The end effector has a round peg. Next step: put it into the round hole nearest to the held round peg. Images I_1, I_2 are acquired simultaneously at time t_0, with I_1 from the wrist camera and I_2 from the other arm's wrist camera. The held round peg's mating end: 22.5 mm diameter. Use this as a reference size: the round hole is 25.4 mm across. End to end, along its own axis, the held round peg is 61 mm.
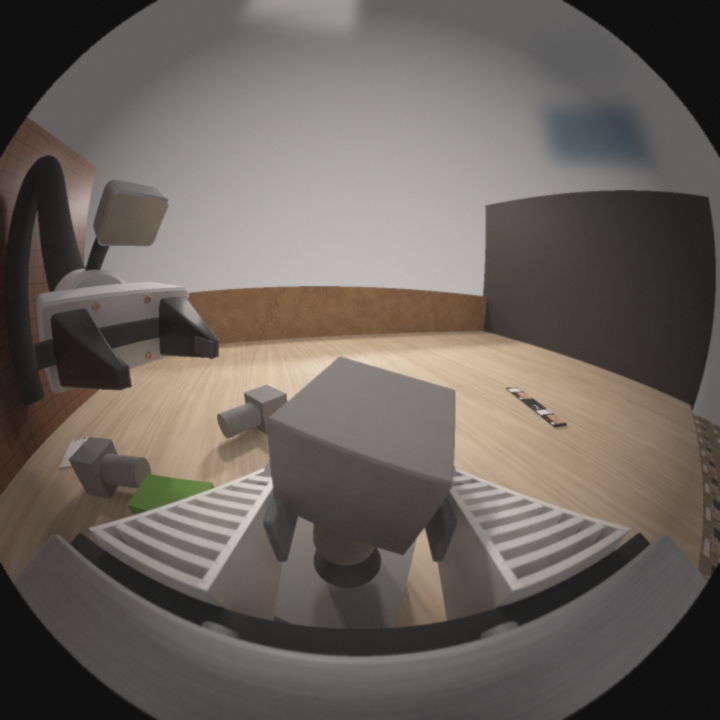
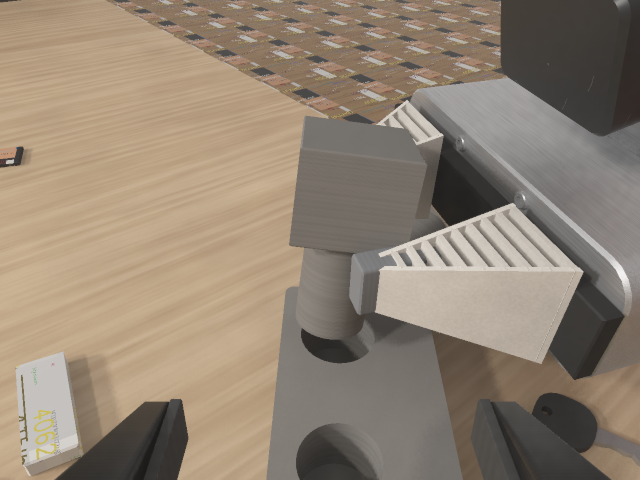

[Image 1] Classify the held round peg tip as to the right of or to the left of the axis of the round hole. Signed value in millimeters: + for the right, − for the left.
-1.0
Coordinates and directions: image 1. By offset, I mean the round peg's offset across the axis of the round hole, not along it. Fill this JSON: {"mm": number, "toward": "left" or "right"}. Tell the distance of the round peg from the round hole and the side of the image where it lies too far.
{"mm": 1.0, "toward": "left"}
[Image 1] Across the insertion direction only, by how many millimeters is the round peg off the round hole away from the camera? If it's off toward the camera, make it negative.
+3.9 mm
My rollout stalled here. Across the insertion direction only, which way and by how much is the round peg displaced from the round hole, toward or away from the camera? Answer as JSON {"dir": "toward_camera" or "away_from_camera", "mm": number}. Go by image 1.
{"dir": "away_from_camera", "mm": 3.9}
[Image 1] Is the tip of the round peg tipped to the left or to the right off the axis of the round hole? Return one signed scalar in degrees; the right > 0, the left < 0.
-6.9
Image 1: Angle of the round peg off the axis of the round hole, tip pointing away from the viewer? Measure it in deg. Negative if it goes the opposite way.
8.3
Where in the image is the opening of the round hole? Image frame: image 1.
[347, 559]
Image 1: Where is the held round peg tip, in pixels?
[344, 537]
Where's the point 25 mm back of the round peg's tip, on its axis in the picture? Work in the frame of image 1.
[354, 502]
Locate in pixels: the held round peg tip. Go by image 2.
[329, 317]
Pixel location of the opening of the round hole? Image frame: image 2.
[337, 334]
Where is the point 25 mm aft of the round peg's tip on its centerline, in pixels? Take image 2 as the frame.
[340, 251]
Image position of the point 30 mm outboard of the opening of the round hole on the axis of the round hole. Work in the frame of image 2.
[343, 267]
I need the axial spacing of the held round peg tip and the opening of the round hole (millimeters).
10.2 mm
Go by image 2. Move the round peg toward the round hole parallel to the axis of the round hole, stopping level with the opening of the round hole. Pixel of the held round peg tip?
[328, 338]
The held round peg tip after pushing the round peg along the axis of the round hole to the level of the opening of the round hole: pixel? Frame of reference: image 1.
[344, 551]
